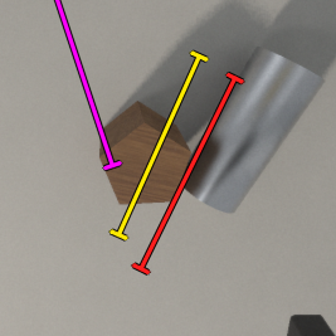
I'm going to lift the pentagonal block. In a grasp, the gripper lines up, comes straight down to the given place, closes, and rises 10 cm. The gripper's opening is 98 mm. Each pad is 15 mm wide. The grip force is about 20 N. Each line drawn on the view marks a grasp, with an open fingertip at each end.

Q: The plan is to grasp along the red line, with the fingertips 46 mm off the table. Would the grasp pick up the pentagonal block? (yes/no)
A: no
